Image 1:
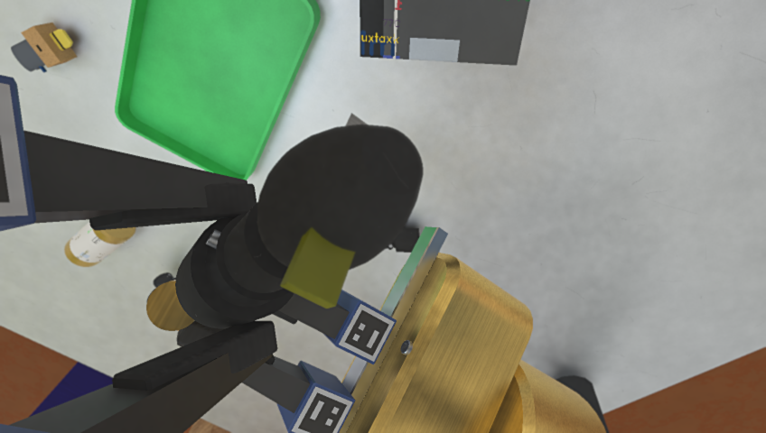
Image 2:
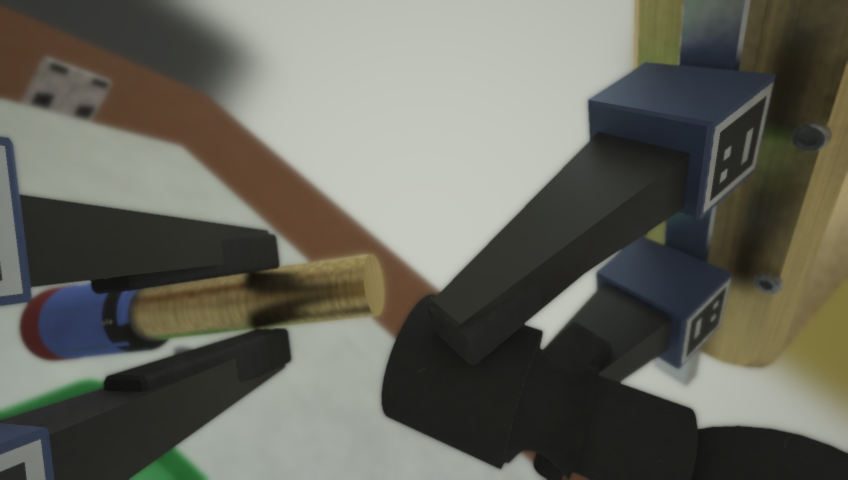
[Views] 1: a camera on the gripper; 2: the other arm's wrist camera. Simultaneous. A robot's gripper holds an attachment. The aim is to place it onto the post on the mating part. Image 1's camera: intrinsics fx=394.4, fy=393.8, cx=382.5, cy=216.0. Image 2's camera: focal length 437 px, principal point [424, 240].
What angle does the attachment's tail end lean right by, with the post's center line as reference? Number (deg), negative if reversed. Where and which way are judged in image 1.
+20
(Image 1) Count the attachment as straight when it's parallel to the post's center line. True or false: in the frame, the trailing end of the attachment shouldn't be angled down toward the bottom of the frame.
False
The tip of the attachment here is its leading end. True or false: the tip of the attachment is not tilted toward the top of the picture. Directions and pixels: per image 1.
True
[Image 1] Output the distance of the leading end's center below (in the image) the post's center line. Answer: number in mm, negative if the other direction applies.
-6.5
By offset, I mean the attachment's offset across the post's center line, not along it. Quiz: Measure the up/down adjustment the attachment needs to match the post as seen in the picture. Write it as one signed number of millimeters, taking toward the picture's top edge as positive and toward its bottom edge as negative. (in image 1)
-6.5 mm
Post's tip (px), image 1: [173, 305]
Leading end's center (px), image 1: [226, 281]
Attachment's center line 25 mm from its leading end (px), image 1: [257, 259]
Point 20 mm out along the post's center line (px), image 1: [147, 319]
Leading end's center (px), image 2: [412, 353]
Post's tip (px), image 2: [375, 284]
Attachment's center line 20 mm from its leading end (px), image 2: [523, 397]
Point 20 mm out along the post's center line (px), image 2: [475, 272]
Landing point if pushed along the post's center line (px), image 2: [370, 357]
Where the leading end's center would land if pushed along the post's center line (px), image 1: [230, 279]
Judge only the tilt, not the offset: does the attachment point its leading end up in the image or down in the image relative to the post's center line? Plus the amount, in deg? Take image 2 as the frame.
24° up
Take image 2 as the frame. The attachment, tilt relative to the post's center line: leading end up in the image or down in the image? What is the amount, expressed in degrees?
24° up
